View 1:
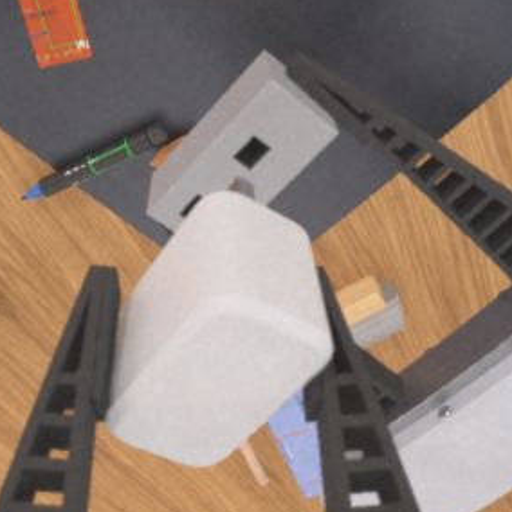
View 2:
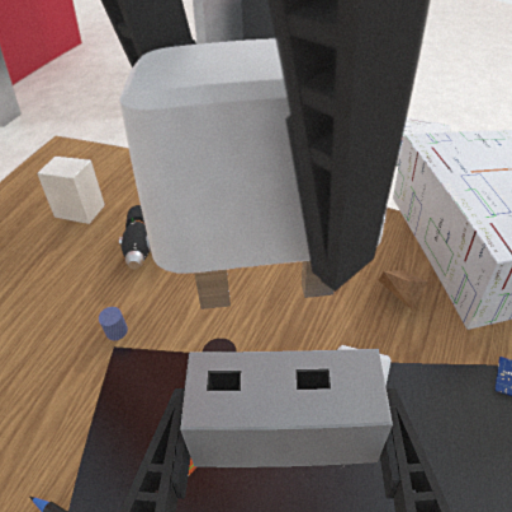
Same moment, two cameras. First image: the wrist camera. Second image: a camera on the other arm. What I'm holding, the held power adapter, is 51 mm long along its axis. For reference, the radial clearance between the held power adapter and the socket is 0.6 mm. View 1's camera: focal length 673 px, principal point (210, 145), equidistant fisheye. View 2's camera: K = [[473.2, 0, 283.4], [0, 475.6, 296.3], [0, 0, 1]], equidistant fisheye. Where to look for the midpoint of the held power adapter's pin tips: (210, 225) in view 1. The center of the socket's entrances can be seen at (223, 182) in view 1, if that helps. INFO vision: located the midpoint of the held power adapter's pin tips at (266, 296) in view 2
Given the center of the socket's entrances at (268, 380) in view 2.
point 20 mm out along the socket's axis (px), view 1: (225, 226)
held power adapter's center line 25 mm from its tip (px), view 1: (211, 297)
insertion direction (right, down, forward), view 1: [-0.01, -0.46, 0.89]
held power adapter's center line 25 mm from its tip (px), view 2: (263, 199)
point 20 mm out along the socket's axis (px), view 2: (266, 327)
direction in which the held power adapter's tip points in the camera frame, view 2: [0.00, 0.69, 0.72]
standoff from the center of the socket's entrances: 24.3 mm
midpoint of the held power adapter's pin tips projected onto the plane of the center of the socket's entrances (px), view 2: (269, 364)
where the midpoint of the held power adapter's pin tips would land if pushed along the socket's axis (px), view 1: (209, 171)
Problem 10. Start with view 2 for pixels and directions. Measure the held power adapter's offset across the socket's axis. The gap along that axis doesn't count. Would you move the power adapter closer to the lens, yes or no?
Yes
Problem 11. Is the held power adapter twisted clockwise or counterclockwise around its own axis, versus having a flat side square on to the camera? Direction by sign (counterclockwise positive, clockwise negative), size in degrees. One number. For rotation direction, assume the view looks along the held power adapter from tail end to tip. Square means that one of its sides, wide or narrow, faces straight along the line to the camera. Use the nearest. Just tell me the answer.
6
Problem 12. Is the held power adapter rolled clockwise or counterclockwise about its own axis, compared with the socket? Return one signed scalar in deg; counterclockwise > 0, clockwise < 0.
7
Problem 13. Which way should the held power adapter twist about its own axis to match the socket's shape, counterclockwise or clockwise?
clockwise
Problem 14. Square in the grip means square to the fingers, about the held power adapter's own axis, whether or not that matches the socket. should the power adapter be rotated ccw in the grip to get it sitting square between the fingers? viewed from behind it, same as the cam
yes
